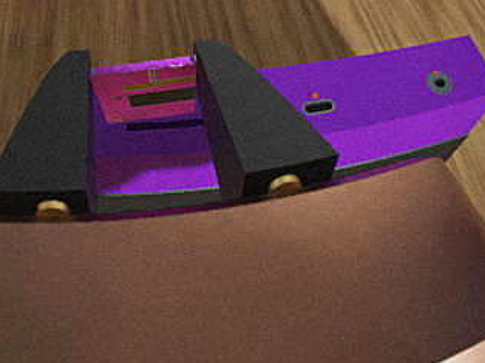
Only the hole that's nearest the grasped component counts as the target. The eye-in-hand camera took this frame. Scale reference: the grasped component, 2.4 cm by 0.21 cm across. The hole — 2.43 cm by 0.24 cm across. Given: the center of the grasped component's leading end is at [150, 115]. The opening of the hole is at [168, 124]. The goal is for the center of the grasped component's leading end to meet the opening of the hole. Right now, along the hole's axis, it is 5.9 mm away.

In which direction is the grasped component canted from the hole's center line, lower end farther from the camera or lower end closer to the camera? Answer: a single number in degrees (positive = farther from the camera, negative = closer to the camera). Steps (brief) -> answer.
Lower end at [150, 115]
30 mm back along its center line: [143, 69]
If it were straight, that would be at [149, 47]
The difference has a component of 20.8 px closer to the camera
At about 3.37 px/mm, that's 20.8 / 3.37 = 6.2 mm
Its upper end leans asin(6.2 / 30) = 12° that way, so its lower end points farther from the camera
So: 12

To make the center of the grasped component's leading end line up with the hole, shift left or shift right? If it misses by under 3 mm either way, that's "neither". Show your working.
Lower end at [150, 115], hole at [168, 124]
Gap along the axis ≈ 5.9 mm
Pushed straight in, it lands at [150, 125]
Its miss has a component of 18.1 px left
Scale that way ≈ 3.49 px/mm
Offset = 18.1 / 3.49 = 5.2 mm
So: right

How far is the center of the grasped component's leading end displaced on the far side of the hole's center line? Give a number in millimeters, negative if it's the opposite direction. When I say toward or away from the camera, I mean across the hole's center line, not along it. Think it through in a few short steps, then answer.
Lower end at [150, 115], hole at [168, 124]
Gap along the axis ≈ 5.9 mm
Pushed straight in, it lands at [150, 125]
Its miss has a component of 1.5 px closer to the camera
Scale that way ≈ 2.91 px/mm
Offset = 1.5 / 2.91 = 0.5 mm
So: -0.5

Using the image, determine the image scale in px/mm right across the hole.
3.5
